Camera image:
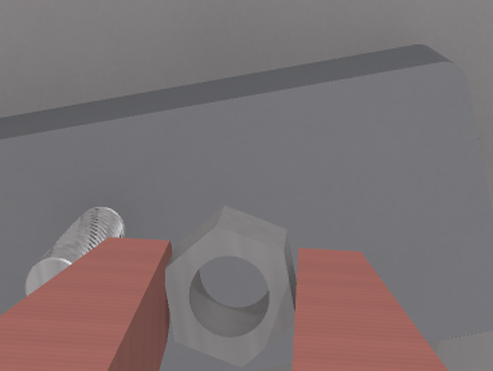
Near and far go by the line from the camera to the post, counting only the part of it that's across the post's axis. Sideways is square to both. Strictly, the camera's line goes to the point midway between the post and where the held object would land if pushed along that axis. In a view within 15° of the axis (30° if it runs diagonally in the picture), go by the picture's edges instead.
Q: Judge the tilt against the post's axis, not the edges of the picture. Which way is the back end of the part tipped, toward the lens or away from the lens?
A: Away from the lens
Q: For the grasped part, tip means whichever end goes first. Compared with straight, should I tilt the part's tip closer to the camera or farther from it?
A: Farther from the camera.
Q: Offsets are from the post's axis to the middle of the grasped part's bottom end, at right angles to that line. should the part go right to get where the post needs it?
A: no
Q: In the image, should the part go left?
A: Yes
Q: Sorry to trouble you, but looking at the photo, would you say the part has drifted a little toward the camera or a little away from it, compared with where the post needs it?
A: toward
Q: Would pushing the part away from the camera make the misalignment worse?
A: No
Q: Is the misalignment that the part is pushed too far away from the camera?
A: No
